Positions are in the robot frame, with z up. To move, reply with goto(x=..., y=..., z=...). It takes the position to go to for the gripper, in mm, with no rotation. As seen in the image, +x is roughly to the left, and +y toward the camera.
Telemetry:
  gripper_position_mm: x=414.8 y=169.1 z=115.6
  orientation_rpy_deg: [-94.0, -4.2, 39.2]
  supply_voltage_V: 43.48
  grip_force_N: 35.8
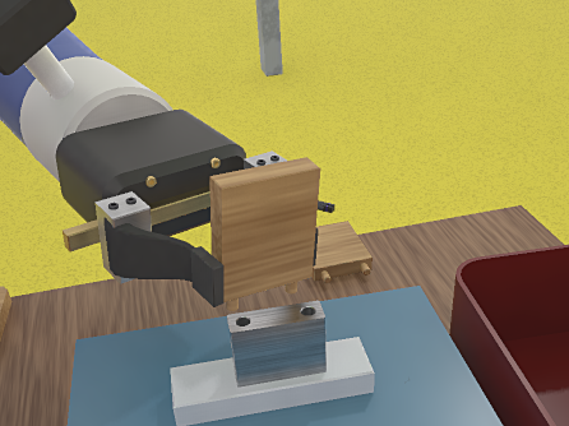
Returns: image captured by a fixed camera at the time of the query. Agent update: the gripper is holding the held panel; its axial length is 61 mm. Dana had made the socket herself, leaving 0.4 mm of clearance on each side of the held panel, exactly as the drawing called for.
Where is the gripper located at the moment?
x=414.8 y=169.1 z=115.6
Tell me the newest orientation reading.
[-94.0, -4.2, 39.2]
